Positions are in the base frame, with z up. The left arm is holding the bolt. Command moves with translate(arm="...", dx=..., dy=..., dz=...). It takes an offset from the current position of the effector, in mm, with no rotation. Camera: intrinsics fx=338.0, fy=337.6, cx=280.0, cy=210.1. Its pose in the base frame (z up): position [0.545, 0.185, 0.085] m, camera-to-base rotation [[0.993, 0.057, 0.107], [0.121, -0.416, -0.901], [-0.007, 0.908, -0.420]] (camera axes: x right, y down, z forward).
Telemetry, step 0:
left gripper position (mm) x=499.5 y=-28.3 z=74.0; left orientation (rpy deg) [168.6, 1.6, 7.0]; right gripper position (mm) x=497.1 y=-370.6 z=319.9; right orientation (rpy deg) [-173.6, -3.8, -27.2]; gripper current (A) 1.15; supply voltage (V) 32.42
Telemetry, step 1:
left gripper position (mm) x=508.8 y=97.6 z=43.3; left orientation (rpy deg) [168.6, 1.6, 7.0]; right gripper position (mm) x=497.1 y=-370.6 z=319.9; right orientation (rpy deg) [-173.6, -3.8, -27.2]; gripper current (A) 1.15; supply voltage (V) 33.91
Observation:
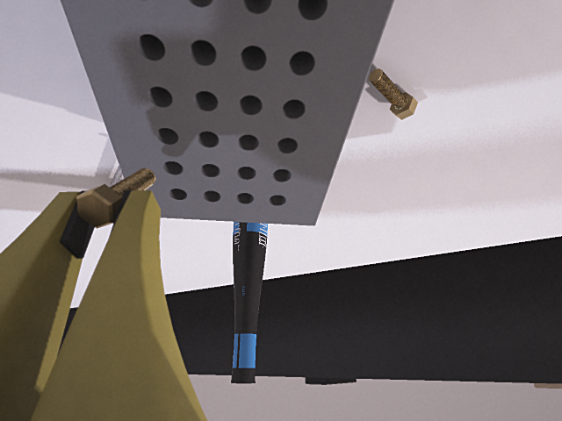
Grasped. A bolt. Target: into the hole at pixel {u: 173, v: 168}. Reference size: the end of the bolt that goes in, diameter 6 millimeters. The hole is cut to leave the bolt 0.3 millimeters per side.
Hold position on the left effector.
translate(arm="left", dx=0.0, dy=0.0, dz=0.0)
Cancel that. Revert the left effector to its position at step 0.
translate(arm="left", dx=-9.3, dy=-125.9, dz=30.7)
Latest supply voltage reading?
33.91 V
